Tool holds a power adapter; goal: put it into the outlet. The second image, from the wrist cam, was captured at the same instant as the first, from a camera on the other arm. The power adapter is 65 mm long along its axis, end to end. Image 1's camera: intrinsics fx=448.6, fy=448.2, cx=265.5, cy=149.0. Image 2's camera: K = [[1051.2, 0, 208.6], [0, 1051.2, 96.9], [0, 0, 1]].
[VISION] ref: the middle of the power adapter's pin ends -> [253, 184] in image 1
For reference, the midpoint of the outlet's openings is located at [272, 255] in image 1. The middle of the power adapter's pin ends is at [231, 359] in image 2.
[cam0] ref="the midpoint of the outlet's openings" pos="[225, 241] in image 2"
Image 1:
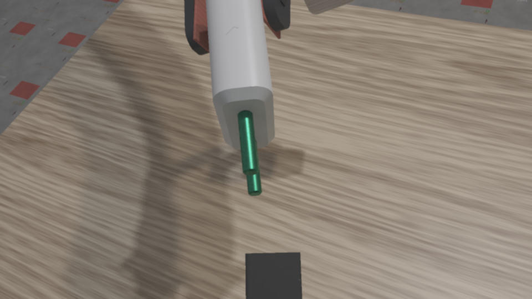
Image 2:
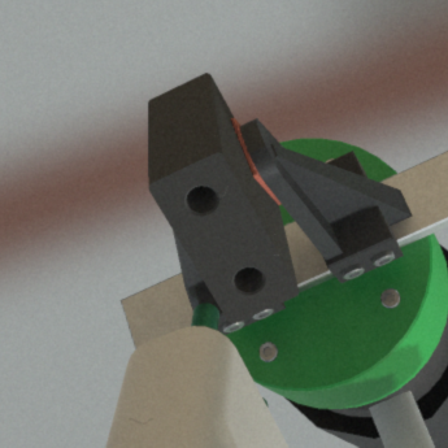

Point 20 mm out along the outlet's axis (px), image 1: [271, 188]
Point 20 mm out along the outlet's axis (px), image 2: [234, 307]
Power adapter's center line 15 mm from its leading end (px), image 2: [225, 415]
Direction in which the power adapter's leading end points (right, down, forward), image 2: [0.08, -0.34, 0.94]
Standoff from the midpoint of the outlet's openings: 19.6 mm
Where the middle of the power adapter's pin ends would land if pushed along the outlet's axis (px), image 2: [223, 291]
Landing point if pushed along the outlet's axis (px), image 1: [254, 254]
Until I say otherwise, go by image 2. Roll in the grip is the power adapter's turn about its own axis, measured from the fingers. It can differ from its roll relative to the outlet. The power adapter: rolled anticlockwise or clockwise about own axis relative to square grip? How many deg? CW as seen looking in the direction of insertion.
25 deg anticlockwise
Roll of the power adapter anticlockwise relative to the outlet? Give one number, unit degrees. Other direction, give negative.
-1
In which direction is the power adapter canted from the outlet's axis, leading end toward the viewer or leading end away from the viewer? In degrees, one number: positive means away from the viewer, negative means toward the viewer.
5
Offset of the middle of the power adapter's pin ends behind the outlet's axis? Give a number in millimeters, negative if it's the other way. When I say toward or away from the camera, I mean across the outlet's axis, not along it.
10.4
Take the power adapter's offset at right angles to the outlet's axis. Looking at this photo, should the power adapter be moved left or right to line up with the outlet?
It should be moved right.
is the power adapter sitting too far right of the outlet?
no
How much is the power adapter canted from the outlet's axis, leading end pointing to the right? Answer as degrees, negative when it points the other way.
7
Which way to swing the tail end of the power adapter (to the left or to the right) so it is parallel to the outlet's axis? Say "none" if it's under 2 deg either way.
Right
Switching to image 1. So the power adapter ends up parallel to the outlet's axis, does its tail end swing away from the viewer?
No
